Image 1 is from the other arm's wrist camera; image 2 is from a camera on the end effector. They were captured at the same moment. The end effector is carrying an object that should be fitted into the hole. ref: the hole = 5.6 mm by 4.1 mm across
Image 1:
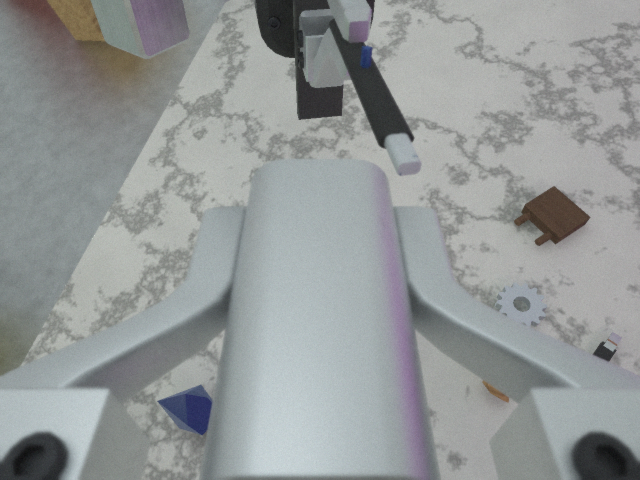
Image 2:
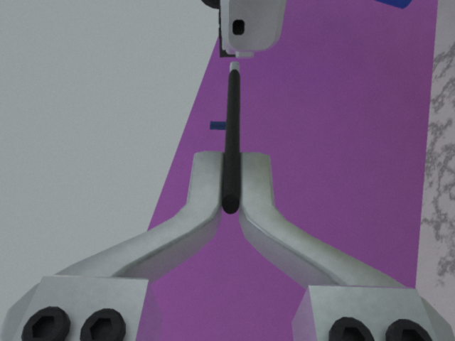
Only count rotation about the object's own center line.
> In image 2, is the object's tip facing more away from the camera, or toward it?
Away
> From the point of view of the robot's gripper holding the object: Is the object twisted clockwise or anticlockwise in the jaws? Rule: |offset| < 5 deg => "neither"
neither
